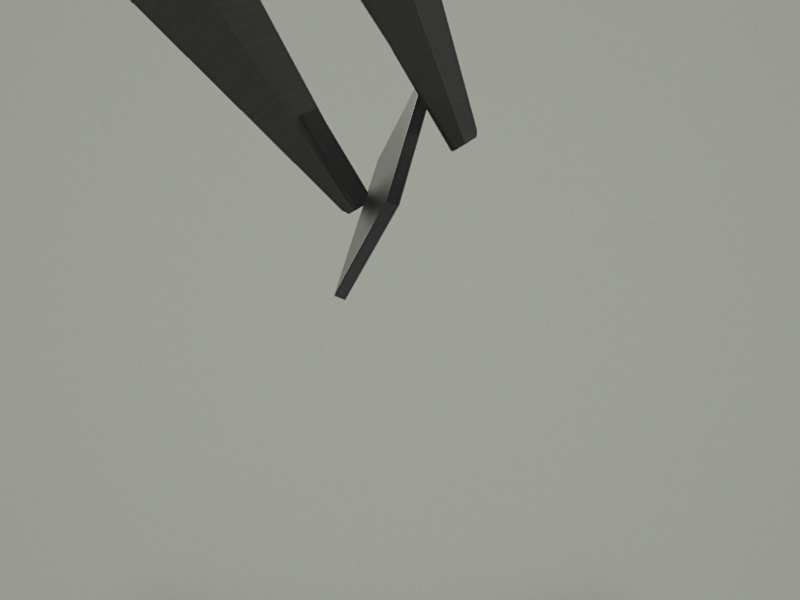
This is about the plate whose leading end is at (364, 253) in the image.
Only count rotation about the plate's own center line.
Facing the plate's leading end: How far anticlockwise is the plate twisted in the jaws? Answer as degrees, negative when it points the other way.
24
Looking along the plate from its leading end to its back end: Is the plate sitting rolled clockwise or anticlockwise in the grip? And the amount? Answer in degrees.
anticlockwise, 24°
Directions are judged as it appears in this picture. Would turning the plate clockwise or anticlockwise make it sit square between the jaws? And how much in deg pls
clockwise, 24°
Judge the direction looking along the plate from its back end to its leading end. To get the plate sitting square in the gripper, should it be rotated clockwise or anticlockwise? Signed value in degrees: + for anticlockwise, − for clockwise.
24
